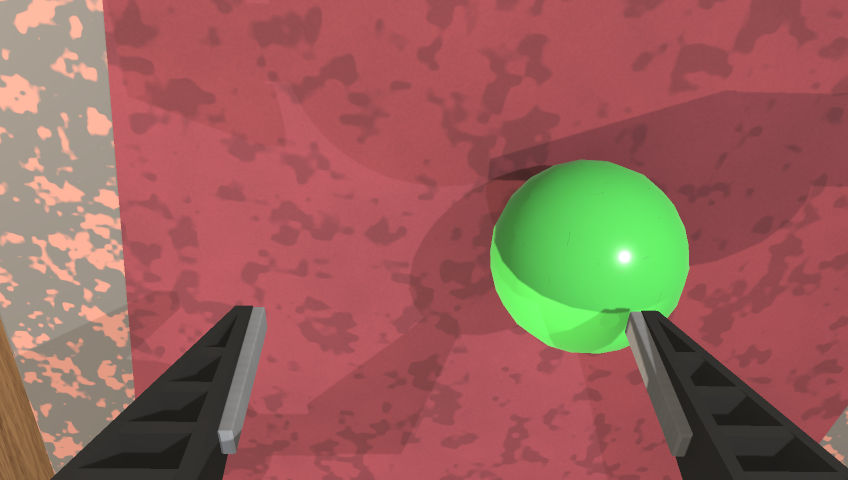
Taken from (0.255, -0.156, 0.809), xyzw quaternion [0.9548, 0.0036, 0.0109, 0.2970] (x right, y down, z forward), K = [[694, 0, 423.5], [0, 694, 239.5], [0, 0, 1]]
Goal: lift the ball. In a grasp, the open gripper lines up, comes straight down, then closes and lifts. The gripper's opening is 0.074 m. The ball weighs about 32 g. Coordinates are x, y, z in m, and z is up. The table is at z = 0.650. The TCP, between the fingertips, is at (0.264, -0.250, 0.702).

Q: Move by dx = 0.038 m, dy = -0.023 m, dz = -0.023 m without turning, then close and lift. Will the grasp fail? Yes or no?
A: Yes

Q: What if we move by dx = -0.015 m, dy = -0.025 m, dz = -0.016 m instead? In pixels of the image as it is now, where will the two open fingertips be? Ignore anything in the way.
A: (229, 352) and (532, 356)

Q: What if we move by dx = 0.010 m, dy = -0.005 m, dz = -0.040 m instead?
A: (333, 227) and (619, 231)

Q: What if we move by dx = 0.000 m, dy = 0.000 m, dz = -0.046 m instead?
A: (296, 199) and (581, 204)

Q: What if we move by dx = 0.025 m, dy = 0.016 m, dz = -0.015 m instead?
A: (391, 212) and (739, 218)

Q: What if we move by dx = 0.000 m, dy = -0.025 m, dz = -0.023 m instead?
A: (293, 331) and (586, 334)
